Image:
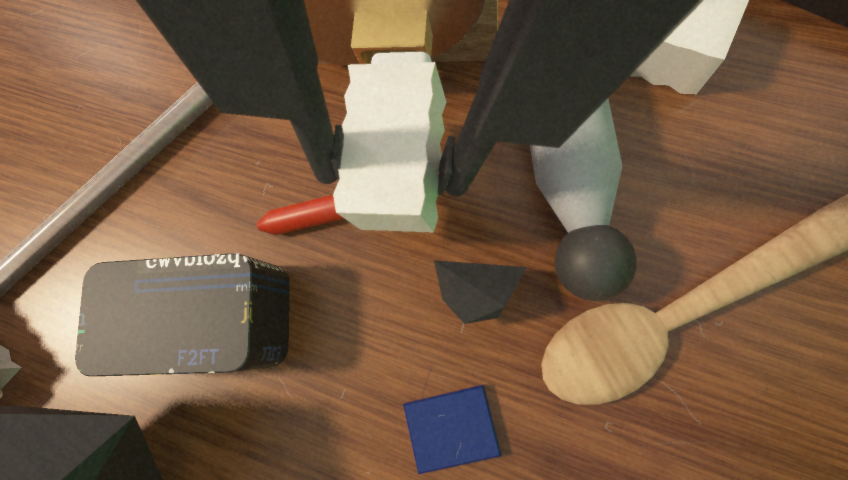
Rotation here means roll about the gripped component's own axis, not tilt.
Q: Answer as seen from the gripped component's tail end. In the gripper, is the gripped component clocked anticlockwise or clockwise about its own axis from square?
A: Anticlockwise
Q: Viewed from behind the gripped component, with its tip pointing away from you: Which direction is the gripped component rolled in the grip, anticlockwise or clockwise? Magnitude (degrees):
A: 15° anticlockwise
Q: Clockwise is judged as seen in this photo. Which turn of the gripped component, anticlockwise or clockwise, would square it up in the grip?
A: Clockwise
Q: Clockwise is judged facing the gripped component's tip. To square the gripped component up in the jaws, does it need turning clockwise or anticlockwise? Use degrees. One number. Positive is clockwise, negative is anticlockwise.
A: -15
